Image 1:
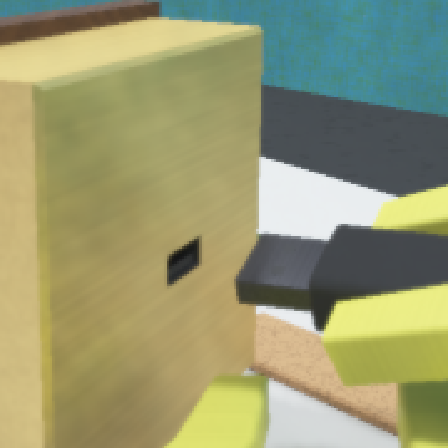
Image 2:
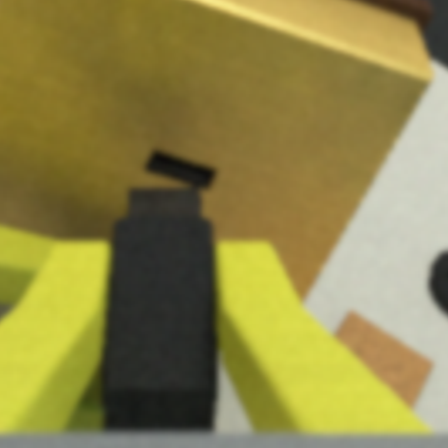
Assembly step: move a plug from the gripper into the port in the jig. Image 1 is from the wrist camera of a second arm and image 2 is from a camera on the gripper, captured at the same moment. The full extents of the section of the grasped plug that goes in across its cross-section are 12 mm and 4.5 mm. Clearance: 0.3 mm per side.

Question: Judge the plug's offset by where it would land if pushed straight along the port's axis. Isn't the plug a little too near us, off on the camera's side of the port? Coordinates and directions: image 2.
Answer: Yes
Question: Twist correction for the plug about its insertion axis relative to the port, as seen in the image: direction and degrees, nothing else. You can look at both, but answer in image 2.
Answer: clockwise 21°
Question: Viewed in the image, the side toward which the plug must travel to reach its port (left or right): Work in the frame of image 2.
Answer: Right
